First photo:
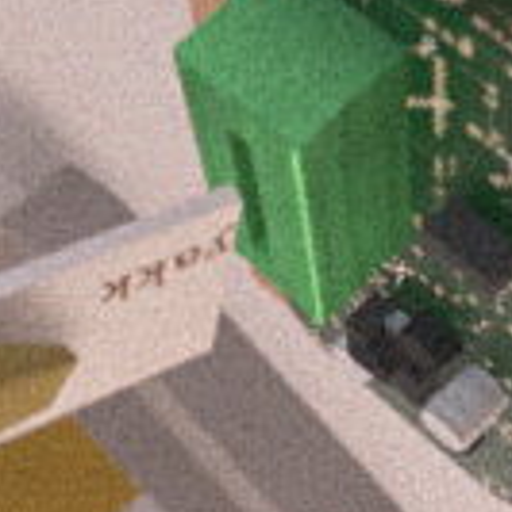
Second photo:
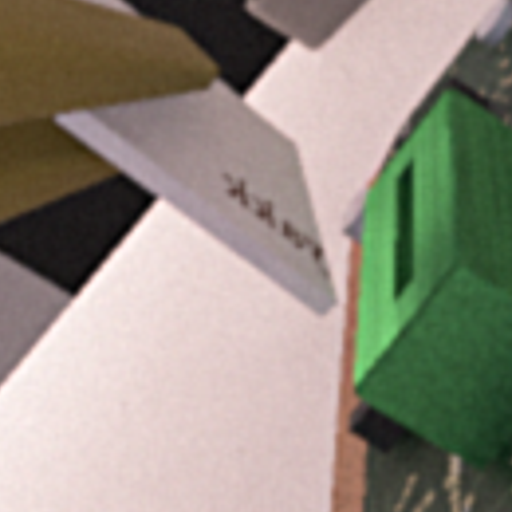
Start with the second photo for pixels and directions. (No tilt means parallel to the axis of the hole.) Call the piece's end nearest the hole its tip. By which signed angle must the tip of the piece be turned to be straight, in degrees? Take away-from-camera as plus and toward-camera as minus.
-21°

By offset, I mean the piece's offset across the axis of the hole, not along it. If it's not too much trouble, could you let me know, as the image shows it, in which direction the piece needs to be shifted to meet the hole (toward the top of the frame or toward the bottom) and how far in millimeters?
Toward the top of the frame, 4.8 mm

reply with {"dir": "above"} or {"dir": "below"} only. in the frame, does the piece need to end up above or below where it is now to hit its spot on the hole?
{"dir": "above"}

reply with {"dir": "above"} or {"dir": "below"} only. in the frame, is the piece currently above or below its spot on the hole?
{"dir": "below"}

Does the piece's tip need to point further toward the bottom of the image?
No

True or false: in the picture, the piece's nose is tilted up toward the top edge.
False
